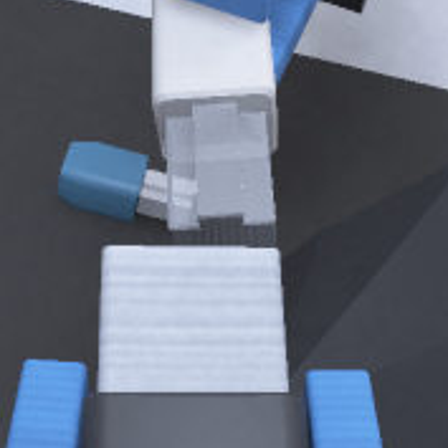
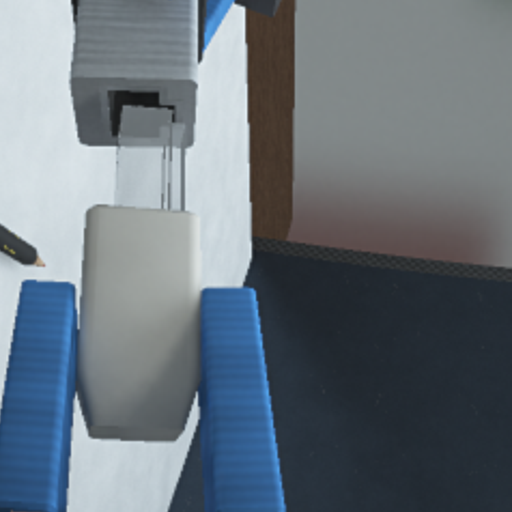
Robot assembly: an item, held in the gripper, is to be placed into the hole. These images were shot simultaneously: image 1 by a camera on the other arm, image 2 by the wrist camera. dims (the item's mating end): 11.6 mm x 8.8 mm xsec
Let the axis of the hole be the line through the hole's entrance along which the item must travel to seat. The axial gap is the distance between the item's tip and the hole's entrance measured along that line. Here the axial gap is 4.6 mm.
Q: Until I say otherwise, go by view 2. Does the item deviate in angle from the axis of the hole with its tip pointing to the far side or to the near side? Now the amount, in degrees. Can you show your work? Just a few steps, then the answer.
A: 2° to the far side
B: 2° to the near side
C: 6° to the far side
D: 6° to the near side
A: If it were straight, the item would be seen about 58° from end-on
It's seen about 60° from end-on
Its back end leans 60 - 58 = 2° to the far side, so its tip points to the near side
Final answer: B
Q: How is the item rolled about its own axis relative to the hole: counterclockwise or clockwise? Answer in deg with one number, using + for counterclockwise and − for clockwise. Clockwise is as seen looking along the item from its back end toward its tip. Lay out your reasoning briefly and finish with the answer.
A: Across its tip, its midline runs from (111, 125) to (175, 131)
Matched to the hole, that would run from (111, 127) to (175, 129)
So it's rolled about 6° clockwise
Final answer: -6
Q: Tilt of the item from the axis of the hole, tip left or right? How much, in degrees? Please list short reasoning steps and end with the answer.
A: Tip at (143, 128)
30 mm back along its center line: (136, 341)
If it were straight, that would be at (137, 339)
The difference has a component of 1.3 px left
At about 8.35 px/mm, that's 1.3 / 8.35 = 0.2 mm
Its back end leans asin(0.2 / 30) = 0° that way
Final answer: 0°
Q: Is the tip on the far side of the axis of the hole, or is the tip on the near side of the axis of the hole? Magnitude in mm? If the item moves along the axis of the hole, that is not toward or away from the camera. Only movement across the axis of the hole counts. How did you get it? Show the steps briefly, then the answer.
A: View 2: tip at (143, 128), hole at (134, 114)
View 1: tip at (223, 240), hole at (189, 284)
Let g be the gap along the axis, d the offset away from view 2's camera, and s the offset to the right in view 2
s ≈ 1.4 mm
In view 2 it looks 1.8 mm out along the axis: 0.84 g + 0.54 d = 1.8
In view 1 it looks 3.8 mm across the axis (right is positive): -1.0 d - 0.02 s = 3.8
Solving: g = 4.6 mm, d = -3.8 mm
Final answer: 3.8 mm to the near side
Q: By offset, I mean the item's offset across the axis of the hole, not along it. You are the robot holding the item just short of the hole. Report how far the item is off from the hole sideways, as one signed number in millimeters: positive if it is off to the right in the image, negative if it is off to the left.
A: +1.4 mm
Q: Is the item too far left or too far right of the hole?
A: right
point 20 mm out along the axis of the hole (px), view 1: (188, 133)
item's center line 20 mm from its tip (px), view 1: (215, 96)
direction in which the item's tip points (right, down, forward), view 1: [0.11, 0.77, -0.63]
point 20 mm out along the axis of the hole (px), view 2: (129, 241)
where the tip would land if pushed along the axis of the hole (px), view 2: (144, 100)
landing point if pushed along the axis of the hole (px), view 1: (225, 278)
